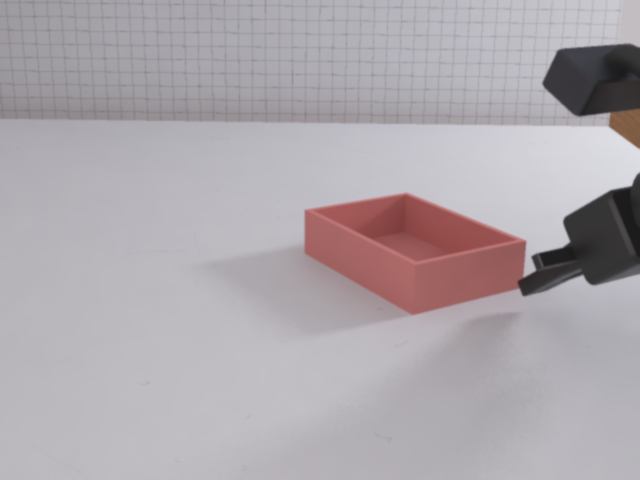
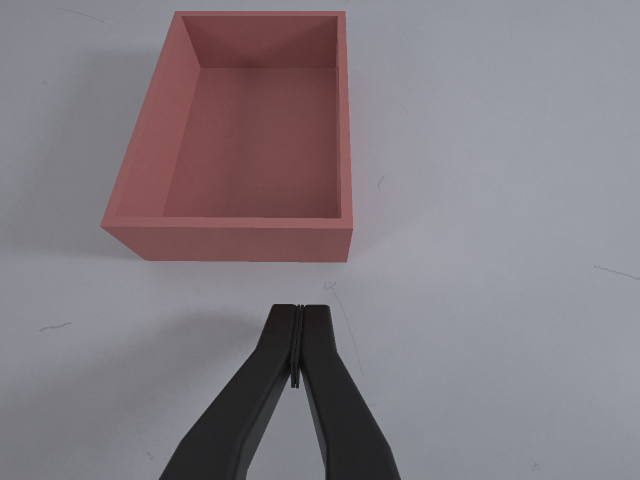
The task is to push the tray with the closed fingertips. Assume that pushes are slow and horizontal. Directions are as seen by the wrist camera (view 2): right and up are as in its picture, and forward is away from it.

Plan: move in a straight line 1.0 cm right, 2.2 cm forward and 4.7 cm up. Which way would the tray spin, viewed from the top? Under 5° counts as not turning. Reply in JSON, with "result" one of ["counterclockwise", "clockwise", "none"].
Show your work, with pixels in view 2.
The push goes from (300, 315) to (327, 195).
In view 2, it goes mostly up.
The center of mass is at (255, 133). Projected to the push's height, it's at (254, 129).
The push's line passes right of the center of mass.
Pushing up, right of the center of mass, turns it counterclockwise.
Answer: {"result": "counterclockwise"}

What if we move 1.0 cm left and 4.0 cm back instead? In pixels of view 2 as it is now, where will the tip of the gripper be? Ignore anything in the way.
(250, 356)
